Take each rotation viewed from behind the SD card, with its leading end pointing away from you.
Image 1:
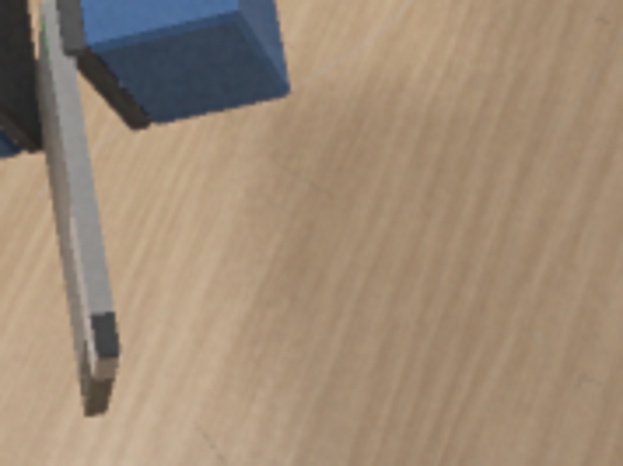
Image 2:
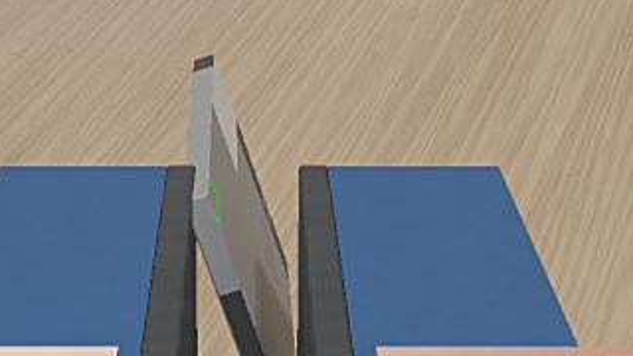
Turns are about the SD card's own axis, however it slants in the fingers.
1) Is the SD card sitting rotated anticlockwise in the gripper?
yes

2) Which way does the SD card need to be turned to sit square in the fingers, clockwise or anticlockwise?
clockwise
